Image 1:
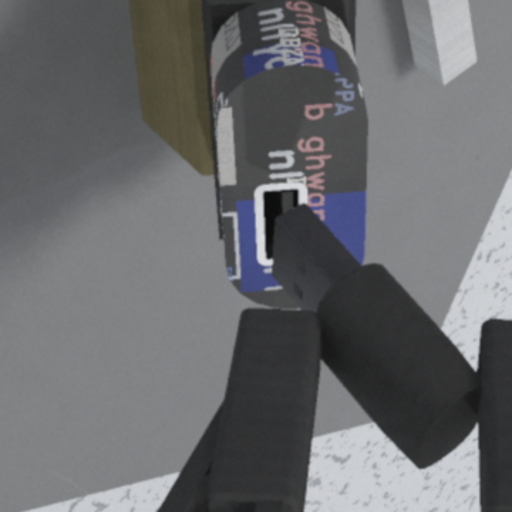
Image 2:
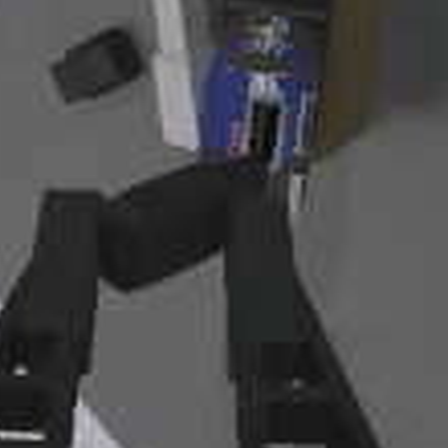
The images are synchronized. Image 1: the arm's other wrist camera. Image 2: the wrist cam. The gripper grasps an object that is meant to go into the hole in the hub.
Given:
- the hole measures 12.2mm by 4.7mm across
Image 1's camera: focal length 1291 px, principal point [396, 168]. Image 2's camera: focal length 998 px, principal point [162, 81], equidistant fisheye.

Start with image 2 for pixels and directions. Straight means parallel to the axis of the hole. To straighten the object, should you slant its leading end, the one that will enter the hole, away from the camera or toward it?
toward
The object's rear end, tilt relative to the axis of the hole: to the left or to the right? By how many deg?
31° left
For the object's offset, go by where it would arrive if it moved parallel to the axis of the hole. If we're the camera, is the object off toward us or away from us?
away from us
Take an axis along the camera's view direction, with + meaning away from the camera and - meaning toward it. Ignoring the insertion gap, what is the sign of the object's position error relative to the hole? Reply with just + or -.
+
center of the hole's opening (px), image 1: [281, 224]
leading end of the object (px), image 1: [287, 238]
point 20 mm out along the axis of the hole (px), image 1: [297, 337]
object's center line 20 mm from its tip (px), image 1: [388, 354]
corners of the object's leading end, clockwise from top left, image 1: [274, 216], [304, 200], [298, 258], [269, 274]
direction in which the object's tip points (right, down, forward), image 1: [-0.62, -0.65, 0.44]
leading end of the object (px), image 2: [253, 188]
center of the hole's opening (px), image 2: [263, 133]
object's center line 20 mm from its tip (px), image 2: [173, 223]
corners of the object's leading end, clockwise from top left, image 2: [249, 151], [270, 161], [258, 225], [237, 214]
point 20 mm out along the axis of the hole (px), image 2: [245, 204]
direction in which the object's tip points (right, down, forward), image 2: [0.67, -0.18, 0.72]
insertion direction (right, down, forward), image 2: [0.22, -0.50, 0.84]
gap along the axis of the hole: 8.6 mm
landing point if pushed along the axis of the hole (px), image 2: [261, 159]
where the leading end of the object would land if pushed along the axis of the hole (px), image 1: [280, 192]
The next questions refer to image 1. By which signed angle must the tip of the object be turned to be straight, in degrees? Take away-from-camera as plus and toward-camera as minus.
+15°
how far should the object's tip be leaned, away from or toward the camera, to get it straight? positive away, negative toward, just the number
+15°
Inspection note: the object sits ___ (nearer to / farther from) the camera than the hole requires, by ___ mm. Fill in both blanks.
Nearer to, 5.5 mm
